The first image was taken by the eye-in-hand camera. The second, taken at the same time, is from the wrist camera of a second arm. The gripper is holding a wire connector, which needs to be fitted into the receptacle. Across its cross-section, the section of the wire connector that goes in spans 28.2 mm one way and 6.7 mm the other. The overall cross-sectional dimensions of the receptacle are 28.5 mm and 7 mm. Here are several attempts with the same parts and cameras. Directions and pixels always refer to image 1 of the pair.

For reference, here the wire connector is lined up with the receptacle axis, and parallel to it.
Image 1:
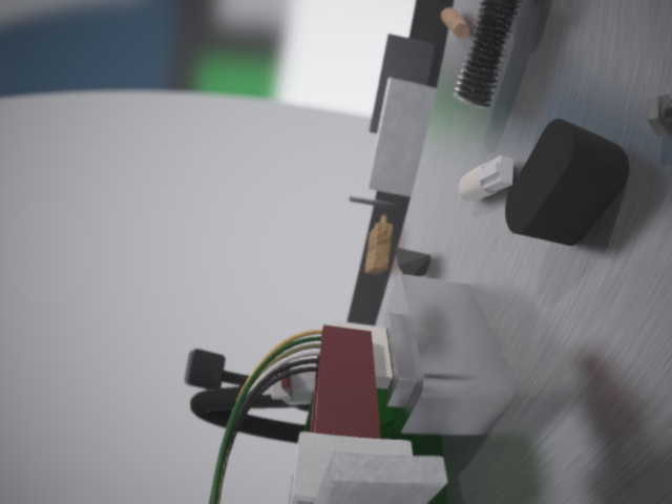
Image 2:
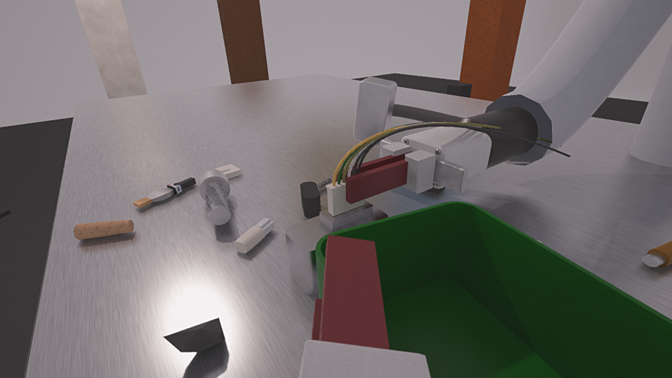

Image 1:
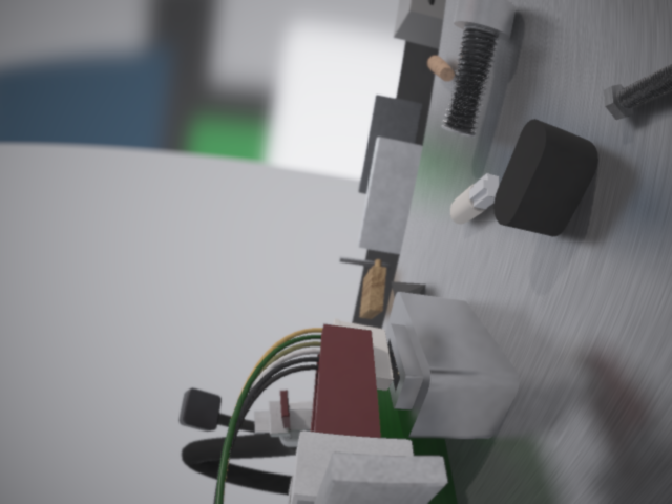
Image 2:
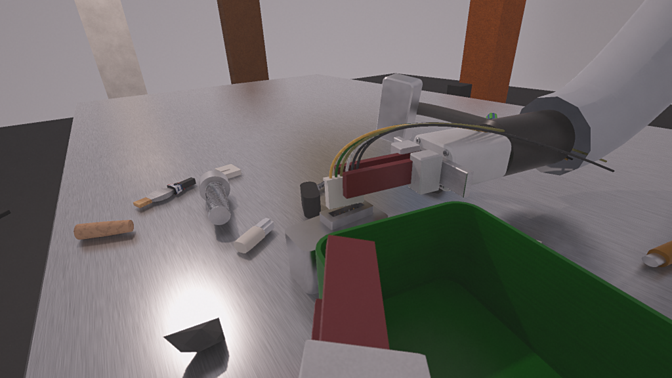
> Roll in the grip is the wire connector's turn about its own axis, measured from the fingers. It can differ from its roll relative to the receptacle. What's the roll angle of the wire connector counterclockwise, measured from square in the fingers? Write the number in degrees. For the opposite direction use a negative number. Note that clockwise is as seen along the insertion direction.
0
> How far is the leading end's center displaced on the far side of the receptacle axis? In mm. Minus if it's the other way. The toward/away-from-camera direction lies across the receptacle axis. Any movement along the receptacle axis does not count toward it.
-1.3
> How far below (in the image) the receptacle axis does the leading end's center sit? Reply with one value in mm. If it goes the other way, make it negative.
-1.7
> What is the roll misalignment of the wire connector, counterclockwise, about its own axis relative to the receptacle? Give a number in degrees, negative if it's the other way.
-10
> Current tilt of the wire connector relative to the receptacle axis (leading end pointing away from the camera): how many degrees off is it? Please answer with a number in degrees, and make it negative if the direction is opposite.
5
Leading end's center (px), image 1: (386, 358)
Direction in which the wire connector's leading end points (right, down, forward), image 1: [0.96, 0.23, 0.13]

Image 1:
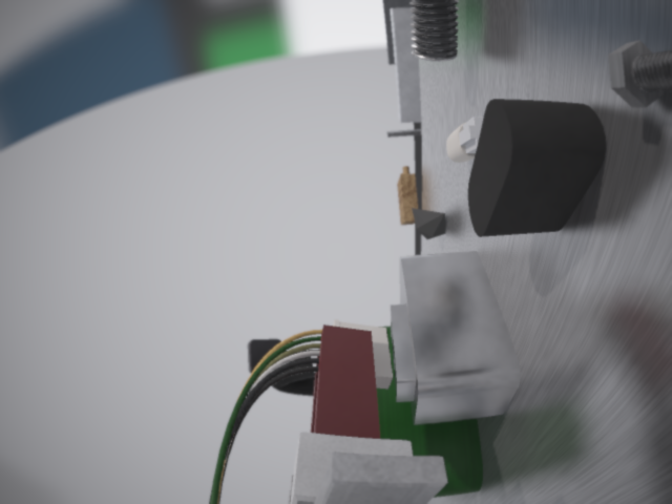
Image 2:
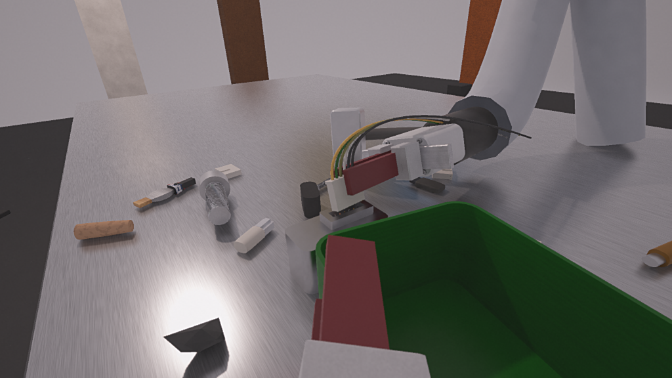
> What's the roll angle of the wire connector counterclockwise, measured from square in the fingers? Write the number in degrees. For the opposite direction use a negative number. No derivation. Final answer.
0
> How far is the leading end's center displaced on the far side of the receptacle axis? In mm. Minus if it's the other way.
-1.4
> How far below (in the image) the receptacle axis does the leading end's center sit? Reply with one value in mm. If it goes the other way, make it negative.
1.7
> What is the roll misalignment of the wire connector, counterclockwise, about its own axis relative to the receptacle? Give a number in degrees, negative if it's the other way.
10
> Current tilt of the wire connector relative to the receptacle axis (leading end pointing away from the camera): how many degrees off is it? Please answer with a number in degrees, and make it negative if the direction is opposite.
13
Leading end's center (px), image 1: (387, 356)
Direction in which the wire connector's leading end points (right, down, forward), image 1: [0.99, 0.16, 0.06]
